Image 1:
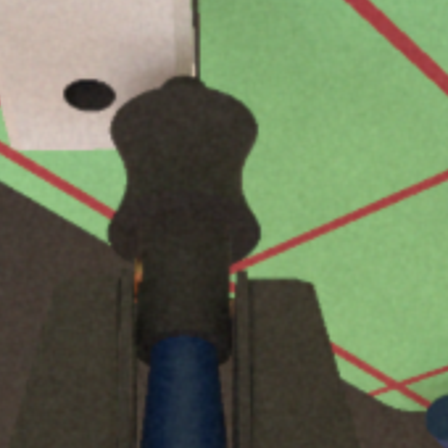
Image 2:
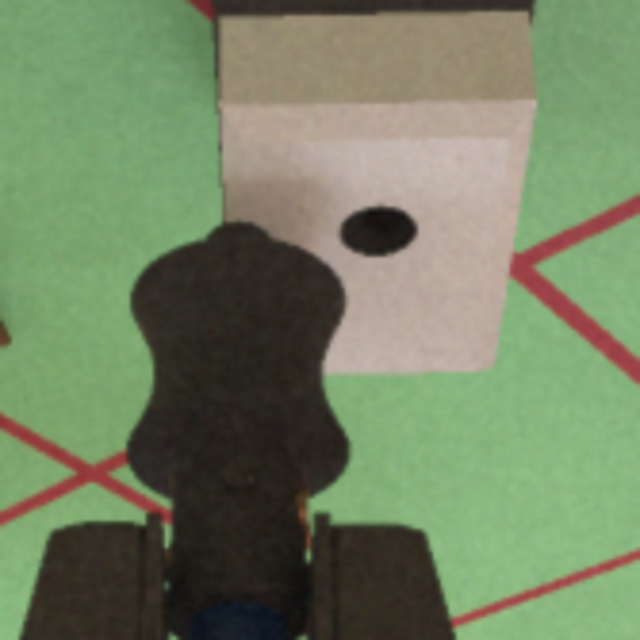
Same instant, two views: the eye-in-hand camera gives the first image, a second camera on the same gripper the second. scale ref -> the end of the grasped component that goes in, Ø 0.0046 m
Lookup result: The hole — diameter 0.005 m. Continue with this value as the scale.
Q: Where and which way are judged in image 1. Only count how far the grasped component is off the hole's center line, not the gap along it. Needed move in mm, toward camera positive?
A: -1.4 mm
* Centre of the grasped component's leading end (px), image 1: [184, 90]
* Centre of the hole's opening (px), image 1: [89, 95]
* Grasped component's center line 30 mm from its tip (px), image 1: [183, 378]
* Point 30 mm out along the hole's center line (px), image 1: [78, 381]
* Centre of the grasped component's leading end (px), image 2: [238, 243]
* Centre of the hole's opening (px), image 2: [378, 231]
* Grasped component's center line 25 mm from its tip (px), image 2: [238, 587]
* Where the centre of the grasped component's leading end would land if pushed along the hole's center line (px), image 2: [238, 241]
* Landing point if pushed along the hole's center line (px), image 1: [184, 89]
